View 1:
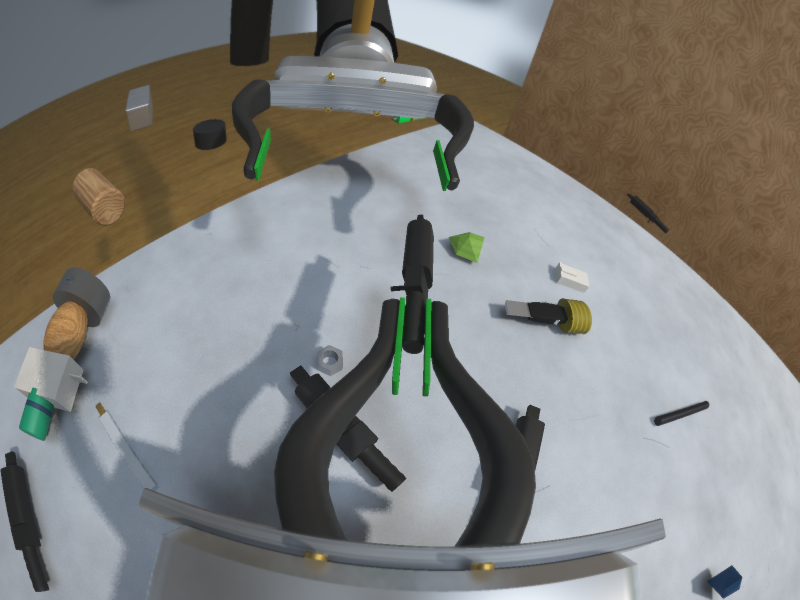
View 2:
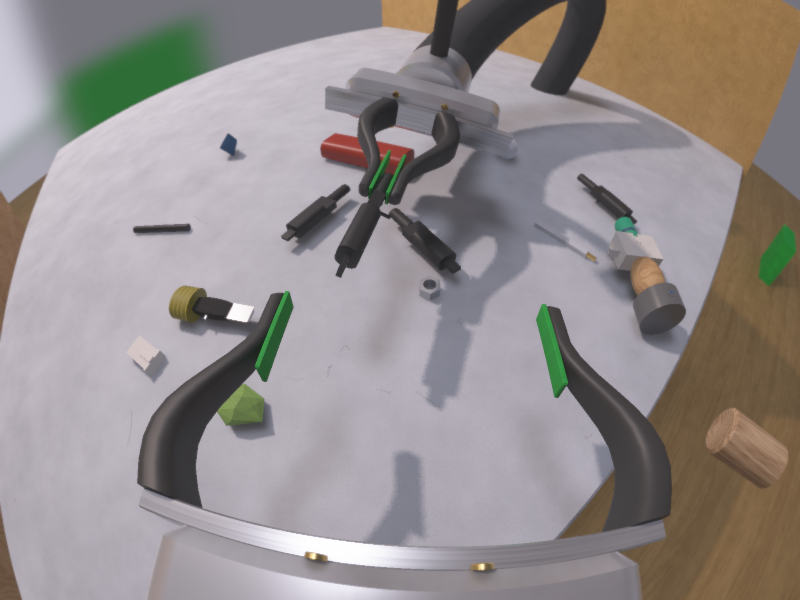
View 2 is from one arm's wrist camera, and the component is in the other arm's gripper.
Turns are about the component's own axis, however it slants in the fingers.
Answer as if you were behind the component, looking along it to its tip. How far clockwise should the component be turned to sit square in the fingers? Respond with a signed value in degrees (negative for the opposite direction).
+12
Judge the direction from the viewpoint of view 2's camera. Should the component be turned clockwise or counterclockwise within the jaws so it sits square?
Counterclockwise
